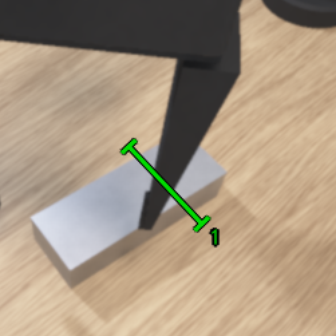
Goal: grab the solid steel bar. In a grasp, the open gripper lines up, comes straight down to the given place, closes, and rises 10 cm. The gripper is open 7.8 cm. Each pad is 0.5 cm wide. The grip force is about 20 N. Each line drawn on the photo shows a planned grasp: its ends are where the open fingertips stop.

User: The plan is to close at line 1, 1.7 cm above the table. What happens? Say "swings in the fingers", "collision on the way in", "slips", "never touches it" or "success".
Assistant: swings in the fingers
